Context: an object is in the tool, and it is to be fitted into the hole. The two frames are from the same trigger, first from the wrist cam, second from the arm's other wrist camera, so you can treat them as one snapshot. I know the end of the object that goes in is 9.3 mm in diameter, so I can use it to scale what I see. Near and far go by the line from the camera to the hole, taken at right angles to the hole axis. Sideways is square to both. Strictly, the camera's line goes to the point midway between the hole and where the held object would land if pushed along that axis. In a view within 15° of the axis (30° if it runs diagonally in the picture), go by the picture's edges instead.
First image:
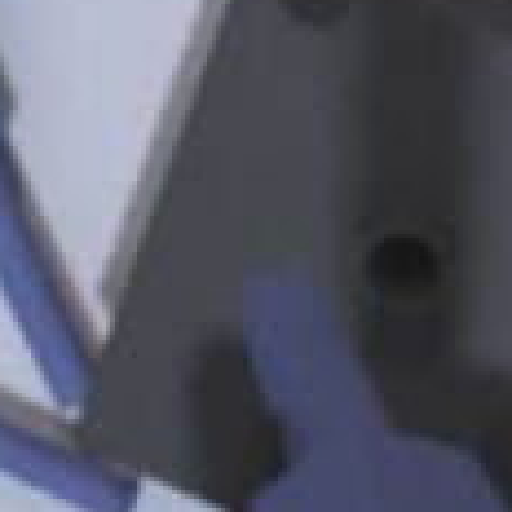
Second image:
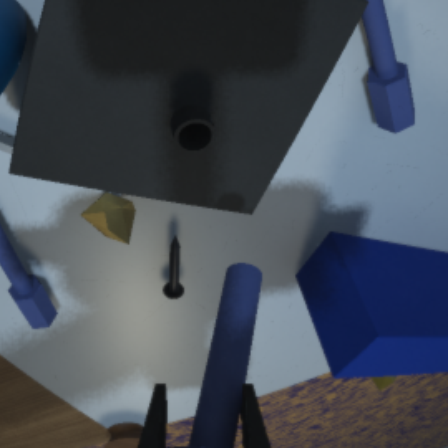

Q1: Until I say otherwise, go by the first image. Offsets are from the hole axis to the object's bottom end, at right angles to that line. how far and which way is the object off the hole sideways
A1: 9.8 mm left
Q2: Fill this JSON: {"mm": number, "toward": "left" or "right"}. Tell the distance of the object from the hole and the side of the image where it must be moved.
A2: {"mm": 9.8, "toward": "right"}
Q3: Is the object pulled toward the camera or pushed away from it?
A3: pulled
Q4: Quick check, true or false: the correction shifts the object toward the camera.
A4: False
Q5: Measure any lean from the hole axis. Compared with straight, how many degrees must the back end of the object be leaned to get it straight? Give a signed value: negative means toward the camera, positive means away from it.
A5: +12°
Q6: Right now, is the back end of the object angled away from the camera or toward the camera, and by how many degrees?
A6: Toward the camera, 12 degrees
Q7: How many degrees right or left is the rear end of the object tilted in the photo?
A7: 17° right.
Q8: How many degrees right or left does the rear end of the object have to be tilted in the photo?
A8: 17° left.
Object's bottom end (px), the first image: (286, 312)
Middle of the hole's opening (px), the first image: (404, 269)
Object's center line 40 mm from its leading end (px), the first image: (350, 479)
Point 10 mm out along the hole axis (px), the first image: (391, 296)
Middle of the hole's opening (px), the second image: (195, 137)
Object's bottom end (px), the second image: (244, 274)
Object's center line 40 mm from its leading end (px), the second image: (216, 421)
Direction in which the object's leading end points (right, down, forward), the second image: [0.19, -0.65, 0.74]
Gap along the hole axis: 44.5 mm
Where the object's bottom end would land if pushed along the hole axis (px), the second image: (211, 164)
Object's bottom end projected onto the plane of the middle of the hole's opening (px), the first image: (365, 188)
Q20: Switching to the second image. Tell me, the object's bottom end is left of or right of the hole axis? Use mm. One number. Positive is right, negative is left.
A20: 2.7
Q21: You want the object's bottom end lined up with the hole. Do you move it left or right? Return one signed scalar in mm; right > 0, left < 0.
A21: -2.7
